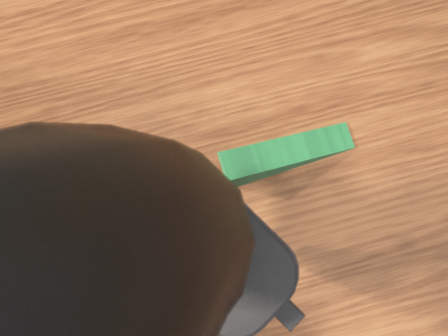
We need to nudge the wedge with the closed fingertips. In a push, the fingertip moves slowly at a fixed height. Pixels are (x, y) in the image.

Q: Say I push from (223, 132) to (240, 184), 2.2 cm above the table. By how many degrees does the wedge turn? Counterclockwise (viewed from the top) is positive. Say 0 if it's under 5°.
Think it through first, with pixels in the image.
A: In the image, it goes mostly down.
The center of mass is at (271, 157).
The push's line passes left of the center of mass.
Pushing down, left of the center of mass, turns it counterclockwise.
Answer: 34
